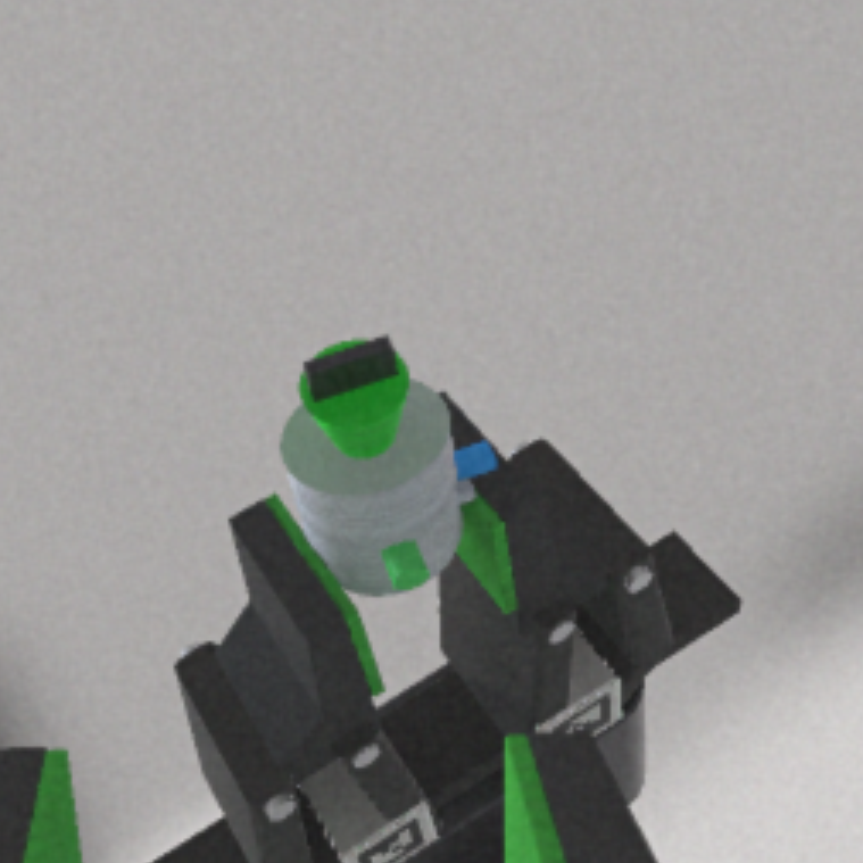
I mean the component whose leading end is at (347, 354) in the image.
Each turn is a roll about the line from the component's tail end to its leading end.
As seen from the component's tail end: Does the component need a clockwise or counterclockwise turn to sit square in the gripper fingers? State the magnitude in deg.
Clockwise, 14°
